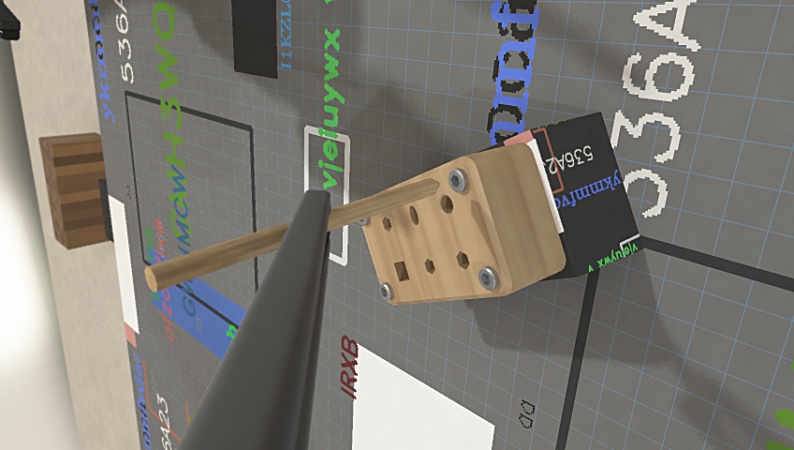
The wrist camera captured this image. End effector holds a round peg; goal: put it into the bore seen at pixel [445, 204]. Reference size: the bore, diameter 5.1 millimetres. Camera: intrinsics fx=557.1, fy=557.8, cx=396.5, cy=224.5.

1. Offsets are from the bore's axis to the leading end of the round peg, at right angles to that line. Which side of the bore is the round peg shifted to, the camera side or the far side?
The camera side, 9.9 mm.

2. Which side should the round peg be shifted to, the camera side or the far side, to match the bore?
The far side, 9.9 mm.

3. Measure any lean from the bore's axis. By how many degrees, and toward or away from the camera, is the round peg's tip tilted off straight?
9 degrees, away from the camera.

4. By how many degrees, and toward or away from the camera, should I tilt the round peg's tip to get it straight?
9 degrees, toward the camera.

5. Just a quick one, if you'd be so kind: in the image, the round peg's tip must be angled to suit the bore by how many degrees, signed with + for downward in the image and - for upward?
+2°

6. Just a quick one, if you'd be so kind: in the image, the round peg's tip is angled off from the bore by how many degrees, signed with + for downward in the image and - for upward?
-2°

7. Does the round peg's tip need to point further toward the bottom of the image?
Yes

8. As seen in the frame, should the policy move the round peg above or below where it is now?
Below

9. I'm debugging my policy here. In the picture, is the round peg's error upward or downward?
Upward

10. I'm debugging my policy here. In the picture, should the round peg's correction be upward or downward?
Downward
